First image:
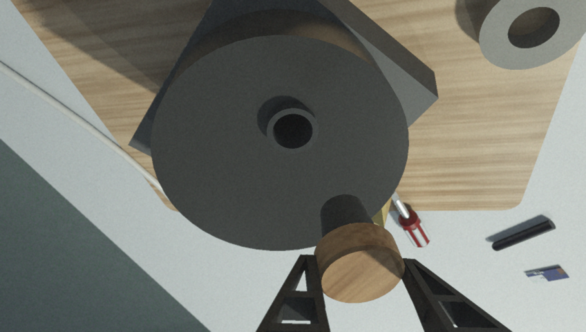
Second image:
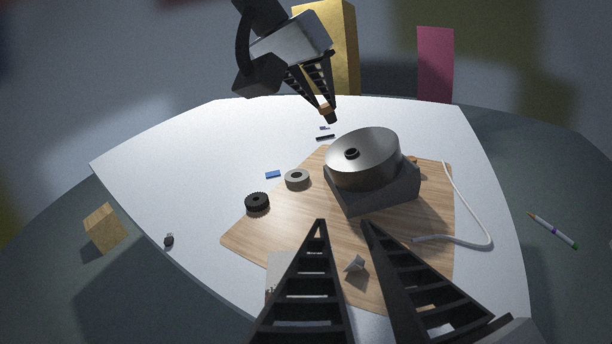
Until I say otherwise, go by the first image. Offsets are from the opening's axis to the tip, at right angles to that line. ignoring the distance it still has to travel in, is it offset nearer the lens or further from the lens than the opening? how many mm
further from the lens, 3.3 mm
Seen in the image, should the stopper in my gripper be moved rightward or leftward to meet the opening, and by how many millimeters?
Leftward, 14.3 mm
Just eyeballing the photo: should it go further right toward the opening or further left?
It should go further left.
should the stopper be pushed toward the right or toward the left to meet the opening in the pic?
toward the left
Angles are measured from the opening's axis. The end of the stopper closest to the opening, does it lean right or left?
It leans left.
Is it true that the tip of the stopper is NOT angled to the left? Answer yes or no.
no
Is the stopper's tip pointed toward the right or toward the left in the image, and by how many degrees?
Toward the left, 3°
